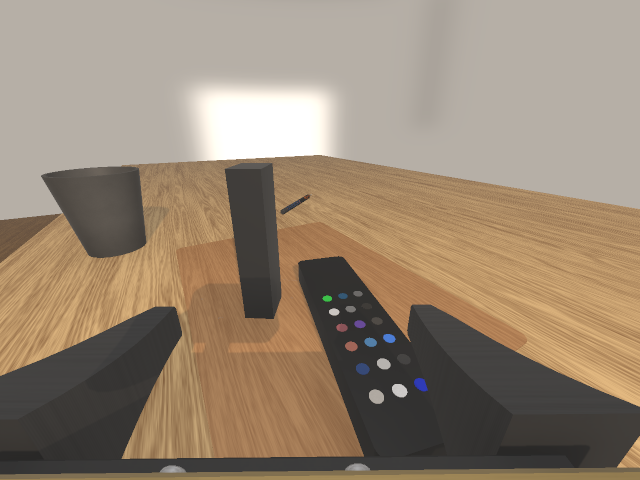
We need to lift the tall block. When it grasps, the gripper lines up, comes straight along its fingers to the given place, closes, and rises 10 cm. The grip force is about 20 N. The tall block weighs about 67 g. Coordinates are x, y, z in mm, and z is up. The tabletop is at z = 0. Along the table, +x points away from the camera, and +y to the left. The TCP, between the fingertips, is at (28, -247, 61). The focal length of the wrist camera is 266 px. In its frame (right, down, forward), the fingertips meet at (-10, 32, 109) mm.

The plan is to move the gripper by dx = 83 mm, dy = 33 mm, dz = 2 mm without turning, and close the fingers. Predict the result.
It's held firmly, and lifts cleanly.
